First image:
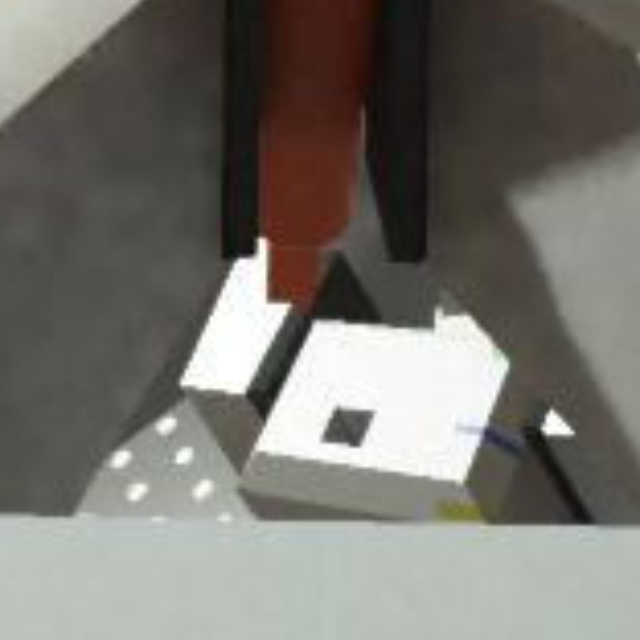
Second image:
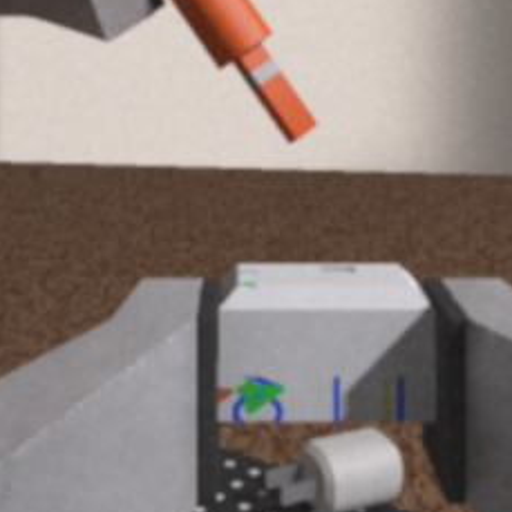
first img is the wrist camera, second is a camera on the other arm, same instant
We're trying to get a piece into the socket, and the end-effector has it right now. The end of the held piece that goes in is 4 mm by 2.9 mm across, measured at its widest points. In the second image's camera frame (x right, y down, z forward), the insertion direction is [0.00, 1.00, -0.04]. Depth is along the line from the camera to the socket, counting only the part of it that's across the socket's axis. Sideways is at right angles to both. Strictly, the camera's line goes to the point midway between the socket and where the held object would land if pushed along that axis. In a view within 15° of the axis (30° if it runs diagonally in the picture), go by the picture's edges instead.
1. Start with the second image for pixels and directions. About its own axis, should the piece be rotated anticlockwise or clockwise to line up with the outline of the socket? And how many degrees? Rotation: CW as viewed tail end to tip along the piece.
26 deg clockwise
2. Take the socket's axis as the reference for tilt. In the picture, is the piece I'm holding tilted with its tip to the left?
No
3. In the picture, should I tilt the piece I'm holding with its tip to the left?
Yes
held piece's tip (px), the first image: (288, 286)
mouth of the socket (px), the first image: (347, 426)
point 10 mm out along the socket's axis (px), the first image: (293, 346)
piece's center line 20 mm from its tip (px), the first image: (300, 153)
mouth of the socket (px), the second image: (337, 269)
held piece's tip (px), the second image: (303, 134)
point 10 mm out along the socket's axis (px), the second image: (337, 194)
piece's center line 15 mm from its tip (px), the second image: (240, 44)
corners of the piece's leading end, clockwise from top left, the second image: (289, 144), (309, 129), (318, 124), (297, 140)
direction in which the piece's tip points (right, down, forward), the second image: [0.57, 0.82, -0.07]
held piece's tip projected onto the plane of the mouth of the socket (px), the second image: (304, 268)
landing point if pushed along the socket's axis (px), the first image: (388, 436)
